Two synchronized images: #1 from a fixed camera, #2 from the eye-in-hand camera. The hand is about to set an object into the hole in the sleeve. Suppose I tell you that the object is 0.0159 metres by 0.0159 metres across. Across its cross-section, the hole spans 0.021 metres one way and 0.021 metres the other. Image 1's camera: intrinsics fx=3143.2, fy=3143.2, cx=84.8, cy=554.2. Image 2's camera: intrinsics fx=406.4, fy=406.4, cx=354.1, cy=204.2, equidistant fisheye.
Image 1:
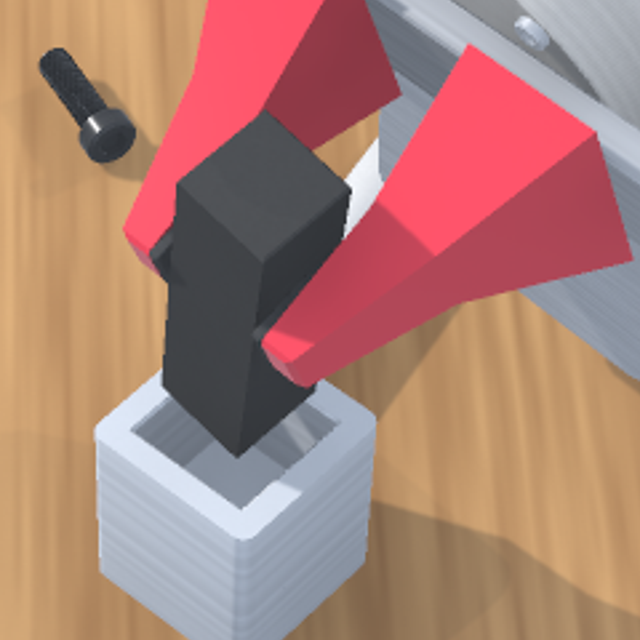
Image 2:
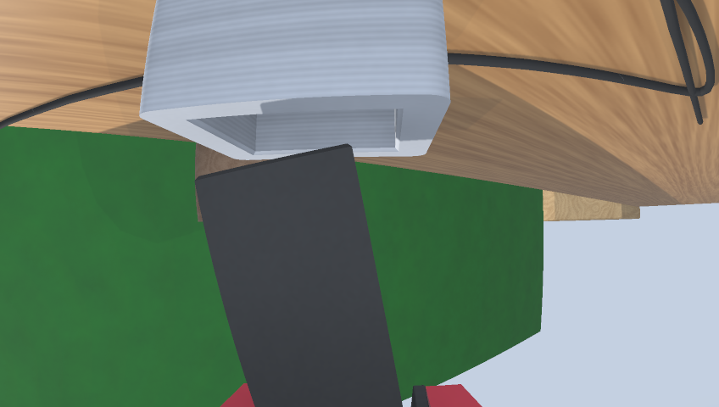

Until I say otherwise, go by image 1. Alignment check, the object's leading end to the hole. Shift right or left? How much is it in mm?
Left, 0.2 mm

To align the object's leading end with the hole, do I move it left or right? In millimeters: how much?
Left, 0.2 mm

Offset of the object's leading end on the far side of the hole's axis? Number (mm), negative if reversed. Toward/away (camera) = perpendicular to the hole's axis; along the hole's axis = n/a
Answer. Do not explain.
3.8

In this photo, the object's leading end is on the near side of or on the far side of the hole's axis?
Far side

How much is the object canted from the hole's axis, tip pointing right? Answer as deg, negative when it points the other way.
-3

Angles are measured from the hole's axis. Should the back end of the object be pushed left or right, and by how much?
Left, 3°

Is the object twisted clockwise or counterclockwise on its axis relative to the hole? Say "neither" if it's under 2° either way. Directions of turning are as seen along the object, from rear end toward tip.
Clockwise

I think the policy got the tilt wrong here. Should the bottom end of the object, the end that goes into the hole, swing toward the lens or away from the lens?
toward
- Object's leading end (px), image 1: (238, 390)
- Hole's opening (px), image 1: (235, 425)
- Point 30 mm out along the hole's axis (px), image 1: (239, 290)
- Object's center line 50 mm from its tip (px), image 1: (259, 223)
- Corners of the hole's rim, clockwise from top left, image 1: (133, 429), (229, 347), (337, 421), (241, 507)
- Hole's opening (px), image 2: (309, 136)
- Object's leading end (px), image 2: (283, 161)
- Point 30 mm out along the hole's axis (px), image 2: (311, 379)
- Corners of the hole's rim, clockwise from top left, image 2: (191, 120), (397, 110), (395, 150), (255, 154)
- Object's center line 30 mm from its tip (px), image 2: (337, 396)
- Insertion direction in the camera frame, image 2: [0.00, -1.00, 0.05]
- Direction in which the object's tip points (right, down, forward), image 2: [-0.20, -0.98, -0.07]
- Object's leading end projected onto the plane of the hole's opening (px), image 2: (284, 132)
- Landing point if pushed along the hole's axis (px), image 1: (237, 405)
